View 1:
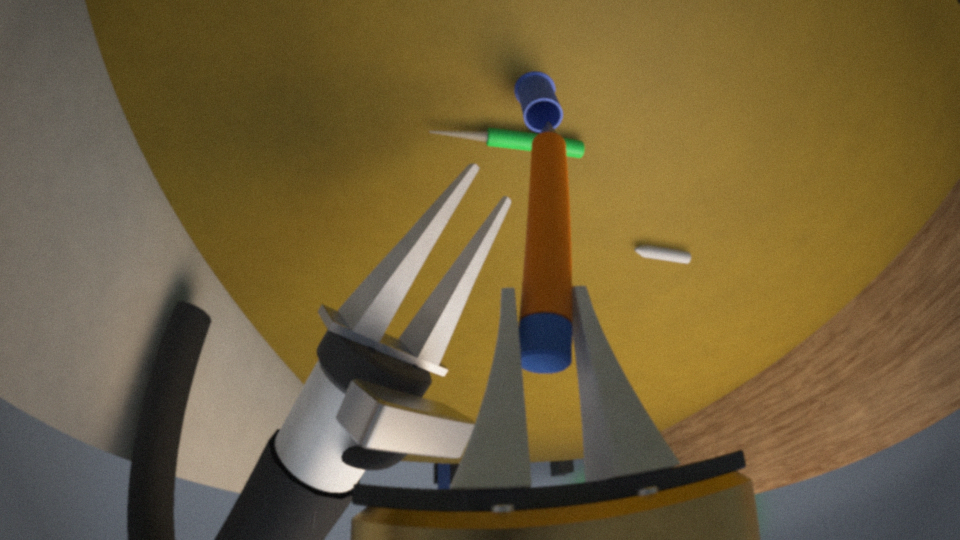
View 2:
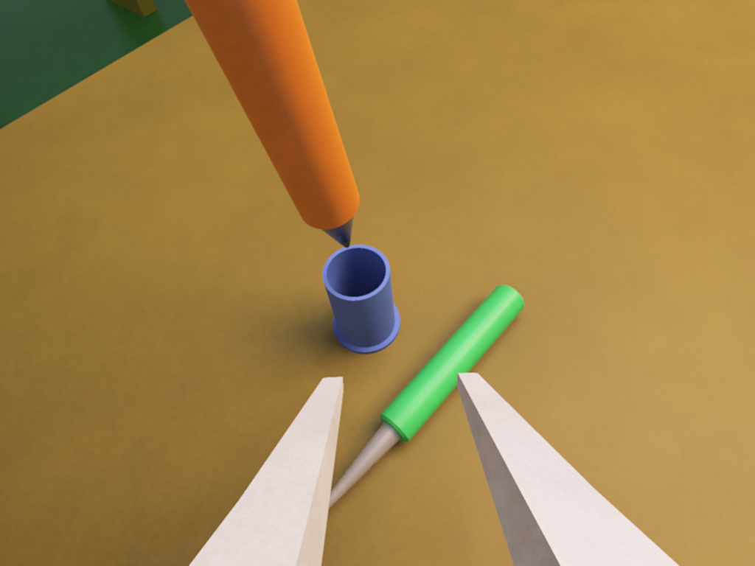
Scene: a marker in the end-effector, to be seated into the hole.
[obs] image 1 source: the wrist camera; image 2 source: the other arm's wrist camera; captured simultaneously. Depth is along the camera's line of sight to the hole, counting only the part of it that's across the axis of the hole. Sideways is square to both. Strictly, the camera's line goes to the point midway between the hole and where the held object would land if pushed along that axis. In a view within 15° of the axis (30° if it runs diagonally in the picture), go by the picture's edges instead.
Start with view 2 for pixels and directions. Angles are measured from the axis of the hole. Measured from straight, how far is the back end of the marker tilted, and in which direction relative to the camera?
6°, toward the camera
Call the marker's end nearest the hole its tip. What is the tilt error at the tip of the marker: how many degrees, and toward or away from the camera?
6° away from the camera
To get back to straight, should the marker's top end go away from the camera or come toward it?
Away
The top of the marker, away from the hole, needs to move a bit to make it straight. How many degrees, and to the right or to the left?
6° to the right
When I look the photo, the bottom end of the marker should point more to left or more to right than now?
left
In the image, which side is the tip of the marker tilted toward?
Right
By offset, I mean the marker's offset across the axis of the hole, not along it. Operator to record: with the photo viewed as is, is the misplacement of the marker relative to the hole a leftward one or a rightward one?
Leftward
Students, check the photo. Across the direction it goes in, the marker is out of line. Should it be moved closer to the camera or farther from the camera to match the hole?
Closer
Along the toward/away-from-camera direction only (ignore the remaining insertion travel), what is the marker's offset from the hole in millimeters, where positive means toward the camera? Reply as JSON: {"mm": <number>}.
{"mm": -2.1}
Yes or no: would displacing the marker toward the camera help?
Yes
